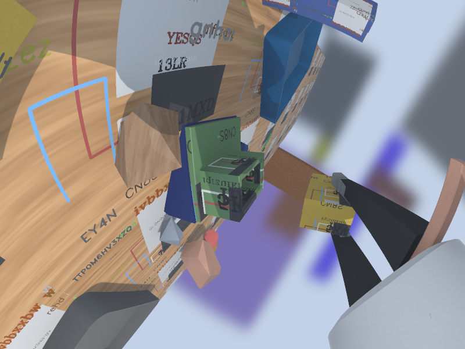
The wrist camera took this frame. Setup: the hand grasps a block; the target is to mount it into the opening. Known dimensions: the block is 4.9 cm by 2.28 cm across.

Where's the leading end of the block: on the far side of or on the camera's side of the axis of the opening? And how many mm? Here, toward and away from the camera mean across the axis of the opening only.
Unclear from this view: somewhere between 11.0 mm to the camera's side and 2.0 mm to the far side. I'd look again from closer, or from another side.

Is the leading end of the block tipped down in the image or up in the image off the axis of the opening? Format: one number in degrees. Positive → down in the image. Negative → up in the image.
-3
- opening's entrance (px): (253, 183)
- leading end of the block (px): (306, 196)
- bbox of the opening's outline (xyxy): [242, 161, 262, 210]
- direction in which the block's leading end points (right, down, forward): [-0.88, -0.16, 0.44]
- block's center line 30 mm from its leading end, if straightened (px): (343, 202)
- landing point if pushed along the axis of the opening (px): (252, 188)
